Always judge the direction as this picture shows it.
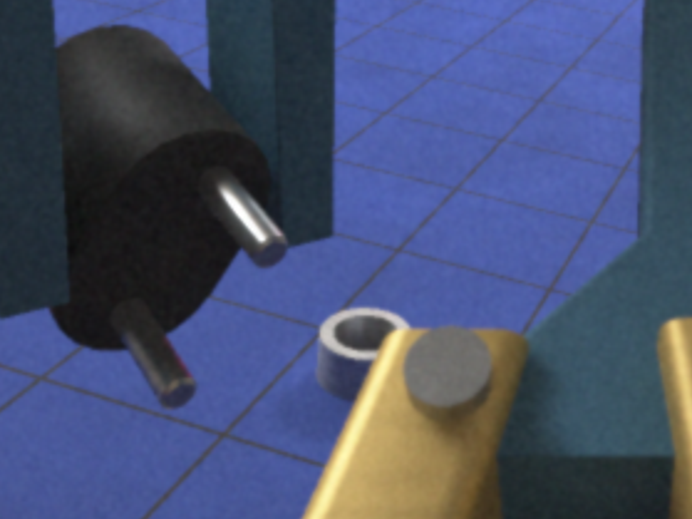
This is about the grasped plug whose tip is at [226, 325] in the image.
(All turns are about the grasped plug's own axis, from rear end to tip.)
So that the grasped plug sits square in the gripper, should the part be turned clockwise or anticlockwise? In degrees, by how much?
Anticlockwise, 28°
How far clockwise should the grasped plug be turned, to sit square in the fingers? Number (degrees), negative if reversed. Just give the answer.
-28
